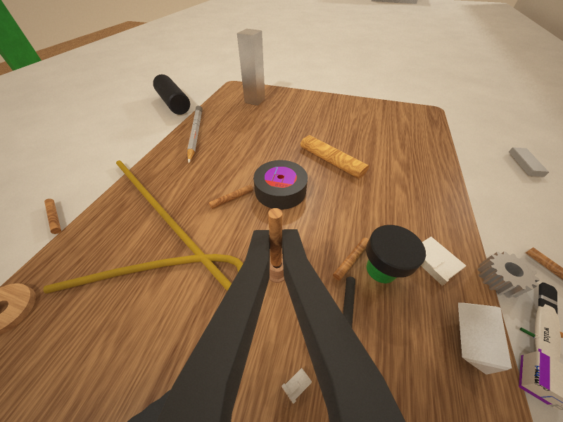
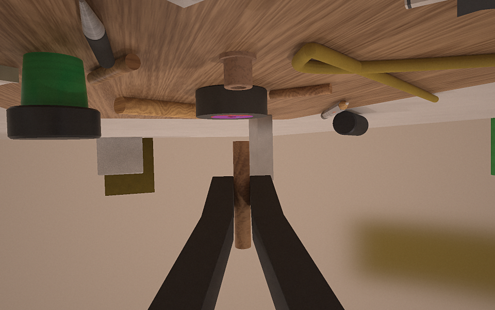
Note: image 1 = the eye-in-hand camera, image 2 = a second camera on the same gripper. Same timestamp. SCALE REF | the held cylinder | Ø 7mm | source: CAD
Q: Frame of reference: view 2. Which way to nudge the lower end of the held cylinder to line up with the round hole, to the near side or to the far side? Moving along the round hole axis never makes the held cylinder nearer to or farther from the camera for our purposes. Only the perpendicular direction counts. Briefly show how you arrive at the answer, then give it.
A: View 2: leading end at [240, 141], round hole at [238, 87]
View 1: leading end at [276, 261], round hole at [277, 263]
Let g be the gap along the axis, d the offset away from view 2's camera, and s the offset to the right in view 2
s ≈ 0.6 mm
In view 2 it looks 22.2 mm out along the axis: 0.98 g + 0.18 d = 22.2
In view 1 it looks 1.3 mm out along the axis: 0.48 g + 0.88 d = 1.3
Solving: g = 24.9 mm, d = -12.1 mm
=> far side
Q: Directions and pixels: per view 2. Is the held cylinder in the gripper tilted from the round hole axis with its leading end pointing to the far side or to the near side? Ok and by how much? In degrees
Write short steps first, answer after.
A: If it were straight, the held cylinder would be seen about 89° from end-on
It's seen about 91° from end-on
Its rear end leans 91 - 89 = 2° to the far side, so its leading end points to the near side
=> 2° to the near side
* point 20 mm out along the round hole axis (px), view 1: [276, 249]
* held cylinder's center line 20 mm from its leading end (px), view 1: [275, 243]
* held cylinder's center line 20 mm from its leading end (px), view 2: [241, 187]
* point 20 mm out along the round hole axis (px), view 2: [239, 131]
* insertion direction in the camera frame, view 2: [-0.02, -1.00, -0.03]
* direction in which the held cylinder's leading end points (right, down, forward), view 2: [-0.02, -1.00, -0.07]
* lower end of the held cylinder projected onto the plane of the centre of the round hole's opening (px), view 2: [239, 82]
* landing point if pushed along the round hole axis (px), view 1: [276, 278]
